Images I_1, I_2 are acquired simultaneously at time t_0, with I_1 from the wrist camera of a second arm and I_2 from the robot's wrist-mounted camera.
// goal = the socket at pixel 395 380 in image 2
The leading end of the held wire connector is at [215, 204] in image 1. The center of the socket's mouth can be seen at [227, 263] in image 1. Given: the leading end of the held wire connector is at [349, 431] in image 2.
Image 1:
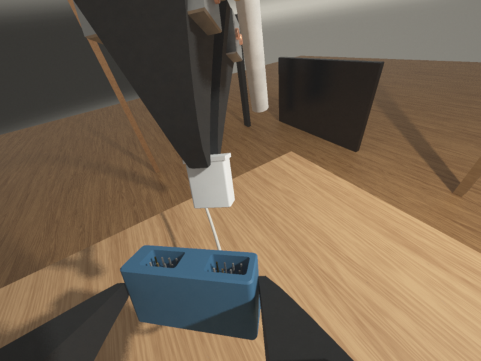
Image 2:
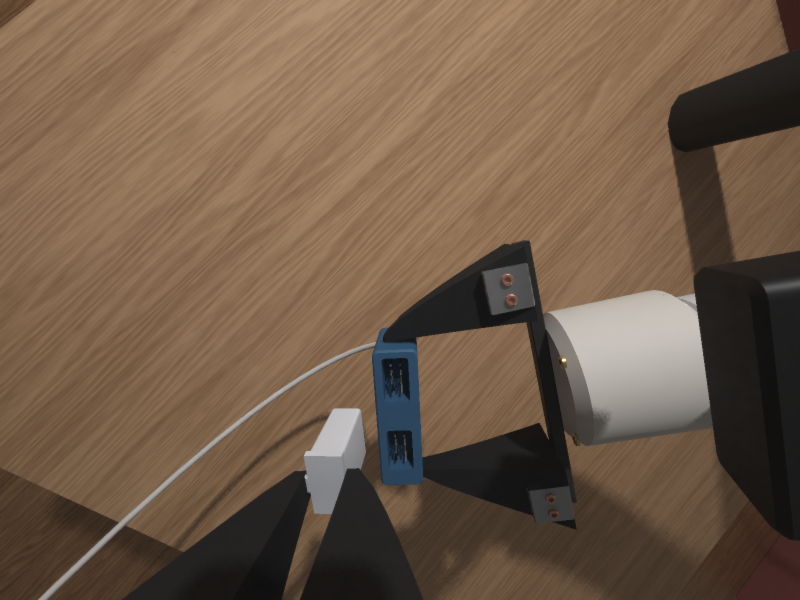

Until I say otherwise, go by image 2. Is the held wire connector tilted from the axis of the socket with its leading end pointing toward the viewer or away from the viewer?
Toward
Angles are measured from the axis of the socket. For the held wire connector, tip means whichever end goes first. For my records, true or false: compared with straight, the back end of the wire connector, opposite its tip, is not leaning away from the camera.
False
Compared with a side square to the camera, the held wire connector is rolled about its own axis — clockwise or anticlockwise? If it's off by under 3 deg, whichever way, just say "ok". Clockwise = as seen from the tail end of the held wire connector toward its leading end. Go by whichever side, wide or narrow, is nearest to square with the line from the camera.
Anticlockwise
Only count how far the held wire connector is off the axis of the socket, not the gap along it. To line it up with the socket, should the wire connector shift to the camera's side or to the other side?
the camera's side
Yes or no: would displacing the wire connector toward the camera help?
Yes
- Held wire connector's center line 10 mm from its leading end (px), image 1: [212, 186]
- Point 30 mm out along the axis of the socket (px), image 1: [220, 208]
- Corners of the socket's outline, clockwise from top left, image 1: [211, 254], [250, 256], [246, 275], [202, 271]
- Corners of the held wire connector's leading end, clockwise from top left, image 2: [331, 408], [360, 408], [366, 453], [338, 453]
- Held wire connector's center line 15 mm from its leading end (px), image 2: [337, 460]
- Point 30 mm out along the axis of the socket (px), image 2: [392, 418]
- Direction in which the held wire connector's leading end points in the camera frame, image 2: [0.10, -0.27, 0.96]
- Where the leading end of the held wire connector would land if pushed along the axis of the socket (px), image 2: [359, 400]
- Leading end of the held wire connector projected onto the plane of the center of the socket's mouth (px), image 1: [220, 240]
